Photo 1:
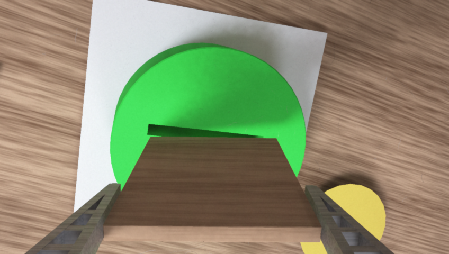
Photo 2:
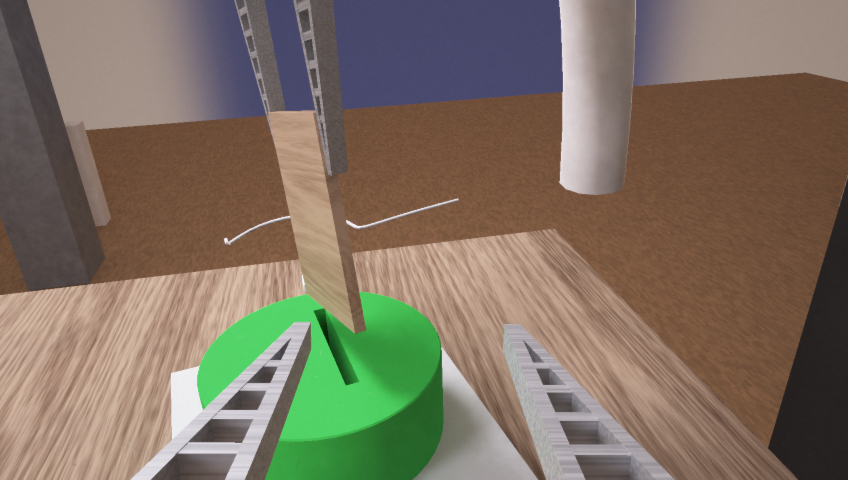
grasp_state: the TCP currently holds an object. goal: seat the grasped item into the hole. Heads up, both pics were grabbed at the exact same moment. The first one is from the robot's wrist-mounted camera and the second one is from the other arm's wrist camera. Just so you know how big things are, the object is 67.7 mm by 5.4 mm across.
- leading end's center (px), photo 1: (213, 141)
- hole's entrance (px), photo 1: (207, 135)
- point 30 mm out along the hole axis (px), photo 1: (217, 151)
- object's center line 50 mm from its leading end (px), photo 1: (213, 177)
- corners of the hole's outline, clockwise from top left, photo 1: (148, 123), (263, 136), (261, 146), (147, 134)
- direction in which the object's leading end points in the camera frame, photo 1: [-0.02, -0.26, 0.96]
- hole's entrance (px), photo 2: (334, 342)
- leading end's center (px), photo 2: (333, 310)
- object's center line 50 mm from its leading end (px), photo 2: (314, 212)
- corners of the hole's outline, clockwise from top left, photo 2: (313, 310), (324, 307), (359, 381), (345, 385)
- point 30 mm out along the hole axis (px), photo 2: (327, 291)
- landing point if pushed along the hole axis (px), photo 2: (337, 341)
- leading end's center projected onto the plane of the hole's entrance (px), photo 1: (207, 132)
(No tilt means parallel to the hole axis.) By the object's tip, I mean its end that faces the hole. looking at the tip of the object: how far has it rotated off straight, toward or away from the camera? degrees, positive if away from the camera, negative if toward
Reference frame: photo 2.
-10°
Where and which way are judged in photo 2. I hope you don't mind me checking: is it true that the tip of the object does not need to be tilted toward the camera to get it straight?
Yes
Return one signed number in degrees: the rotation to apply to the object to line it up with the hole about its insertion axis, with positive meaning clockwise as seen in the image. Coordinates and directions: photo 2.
8
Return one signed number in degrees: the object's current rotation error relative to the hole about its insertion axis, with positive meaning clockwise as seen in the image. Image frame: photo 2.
-8
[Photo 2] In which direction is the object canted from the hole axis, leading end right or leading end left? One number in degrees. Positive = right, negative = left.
4
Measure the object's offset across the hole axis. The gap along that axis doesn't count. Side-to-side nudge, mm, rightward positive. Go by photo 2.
-1.6 mm
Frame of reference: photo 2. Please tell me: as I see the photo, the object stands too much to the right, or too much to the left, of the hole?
Too much to the right
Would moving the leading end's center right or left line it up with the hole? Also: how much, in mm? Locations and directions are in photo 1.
left, 0.2 mm
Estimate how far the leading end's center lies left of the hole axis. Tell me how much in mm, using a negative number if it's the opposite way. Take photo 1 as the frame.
-0.2
